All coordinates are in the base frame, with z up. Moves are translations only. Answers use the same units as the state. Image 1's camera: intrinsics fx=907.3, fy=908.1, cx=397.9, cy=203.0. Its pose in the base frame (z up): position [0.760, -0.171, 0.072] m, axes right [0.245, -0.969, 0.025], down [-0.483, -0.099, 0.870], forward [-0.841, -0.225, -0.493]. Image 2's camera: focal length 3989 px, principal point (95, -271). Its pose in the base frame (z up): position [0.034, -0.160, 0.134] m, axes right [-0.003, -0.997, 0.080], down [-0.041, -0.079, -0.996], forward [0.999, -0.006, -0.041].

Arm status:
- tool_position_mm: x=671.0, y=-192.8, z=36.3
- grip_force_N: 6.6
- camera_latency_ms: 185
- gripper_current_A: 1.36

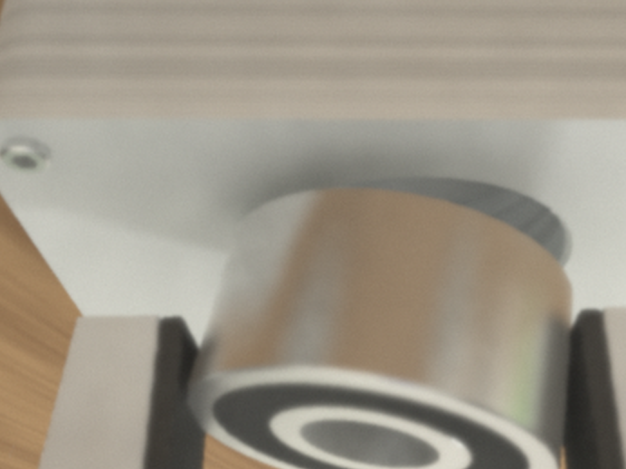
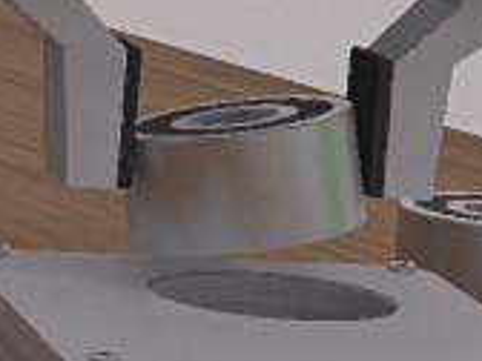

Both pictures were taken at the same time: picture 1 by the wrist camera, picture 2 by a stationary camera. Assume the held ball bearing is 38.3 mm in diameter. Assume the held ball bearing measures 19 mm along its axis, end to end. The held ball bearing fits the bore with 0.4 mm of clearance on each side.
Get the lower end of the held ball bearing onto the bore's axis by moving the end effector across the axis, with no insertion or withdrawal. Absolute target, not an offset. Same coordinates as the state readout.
x=660.9, y=-197.1, z=36.3
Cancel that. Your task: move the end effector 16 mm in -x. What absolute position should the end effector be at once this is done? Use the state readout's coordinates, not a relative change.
x=655.0, y=-192.8, z=36.3
